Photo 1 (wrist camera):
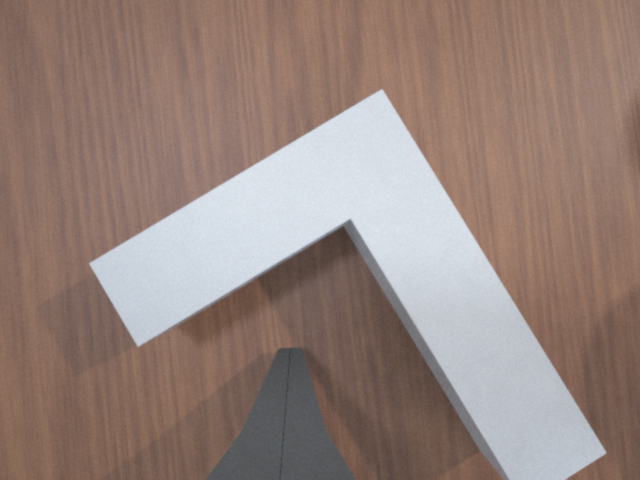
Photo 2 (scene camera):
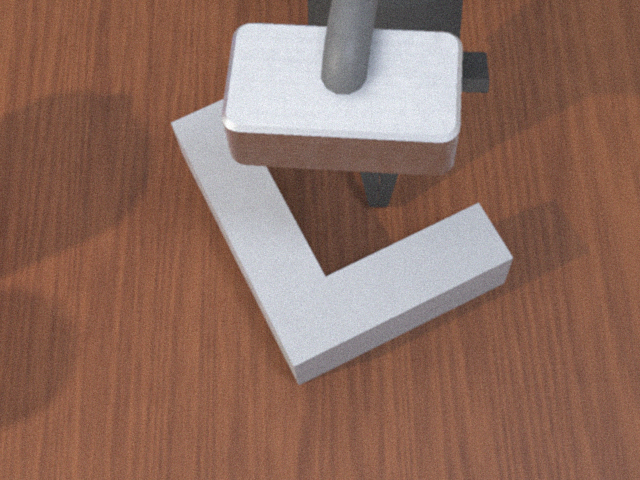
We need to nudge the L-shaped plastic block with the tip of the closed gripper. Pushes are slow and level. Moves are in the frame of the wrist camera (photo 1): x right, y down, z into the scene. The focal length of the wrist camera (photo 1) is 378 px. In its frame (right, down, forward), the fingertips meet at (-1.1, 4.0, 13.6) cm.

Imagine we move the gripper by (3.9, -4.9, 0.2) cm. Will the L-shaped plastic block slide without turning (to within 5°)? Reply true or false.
true

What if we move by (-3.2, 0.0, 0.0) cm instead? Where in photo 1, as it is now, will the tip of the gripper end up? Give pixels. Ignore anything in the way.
(202, 351)
